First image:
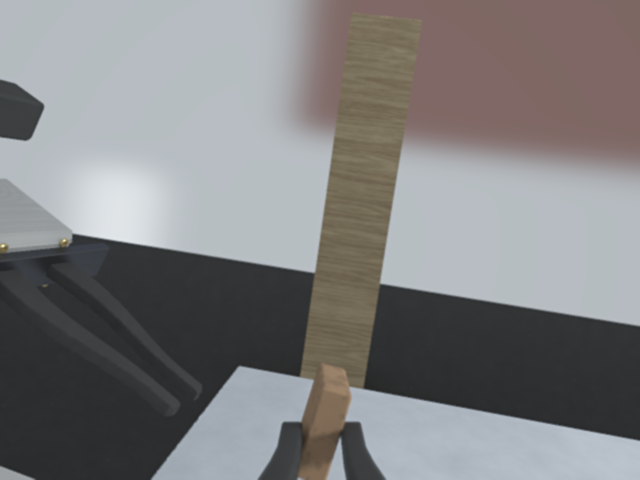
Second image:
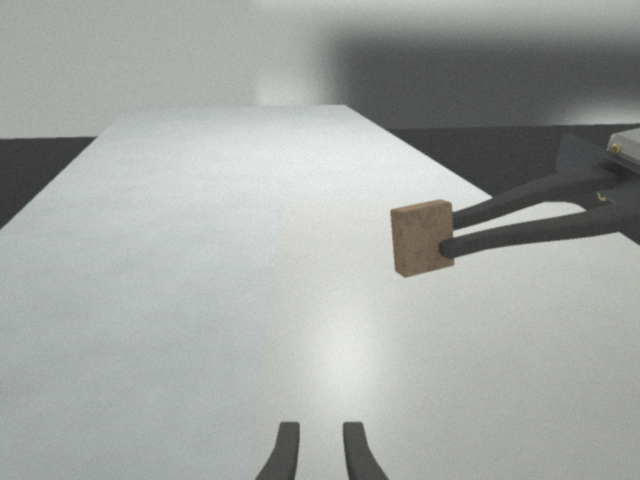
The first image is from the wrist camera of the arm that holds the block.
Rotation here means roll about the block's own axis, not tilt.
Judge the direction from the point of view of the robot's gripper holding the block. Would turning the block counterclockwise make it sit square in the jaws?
yes
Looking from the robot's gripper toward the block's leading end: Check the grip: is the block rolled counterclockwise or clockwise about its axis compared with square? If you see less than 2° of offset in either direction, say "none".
clockwise
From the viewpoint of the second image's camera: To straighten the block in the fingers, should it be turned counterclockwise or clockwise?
clockwise
